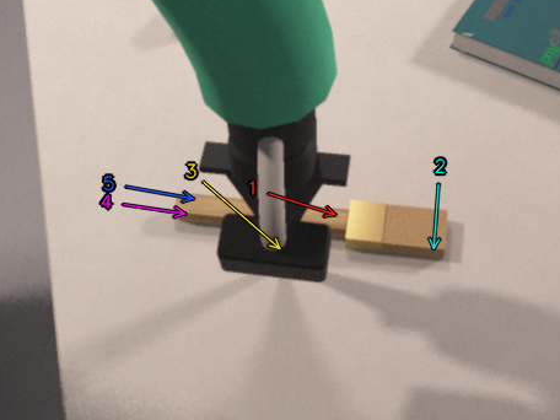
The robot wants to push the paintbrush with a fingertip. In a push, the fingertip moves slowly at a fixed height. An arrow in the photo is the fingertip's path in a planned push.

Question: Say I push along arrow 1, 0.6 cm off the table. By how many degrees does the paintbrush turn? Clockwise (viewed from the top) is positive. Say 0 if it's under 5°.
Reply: 0
